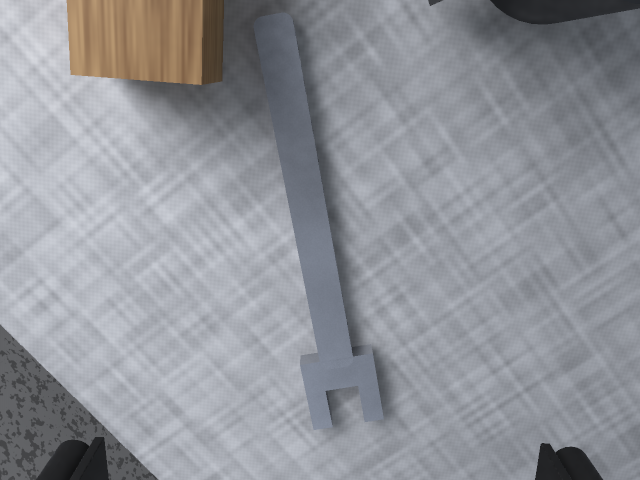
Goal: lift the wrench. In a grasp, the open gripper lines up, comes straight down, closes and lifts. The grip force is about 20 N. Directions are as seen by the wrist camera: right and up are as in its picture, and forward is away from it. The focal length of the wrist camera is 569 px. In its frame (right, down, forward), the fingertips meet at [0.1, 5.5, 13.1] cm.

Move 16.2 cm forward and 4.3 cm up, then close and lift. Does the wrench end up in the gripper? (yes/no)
yes
